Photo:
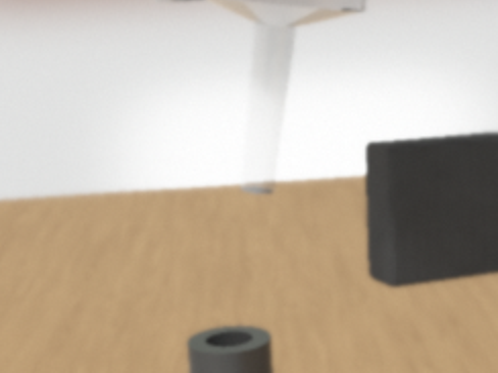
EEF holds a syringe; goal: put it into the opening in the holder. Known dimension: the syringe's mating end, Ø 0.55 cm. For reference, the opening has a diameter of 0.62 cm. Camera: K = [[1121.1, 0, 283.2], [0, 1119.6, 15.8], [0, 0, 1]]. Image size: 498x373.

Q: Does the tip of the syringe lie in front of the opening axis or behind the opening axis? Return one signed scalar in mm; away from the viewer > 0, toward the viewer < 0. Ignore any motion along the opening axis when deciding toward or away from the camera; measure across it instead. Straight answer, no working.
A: 2.2

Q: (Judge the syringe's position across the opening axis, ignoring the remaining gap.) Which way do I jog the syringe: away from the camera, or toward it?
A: toward
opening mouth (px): [229, 338]
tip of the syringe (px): [257, 190]
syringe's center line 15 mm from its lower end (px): [269, 77]
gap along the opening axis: 18.7 mm
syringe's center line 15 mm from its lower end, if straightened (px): [249, 76]
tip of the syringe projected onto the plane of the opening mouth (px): [266, 330]
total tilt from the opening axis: 10°
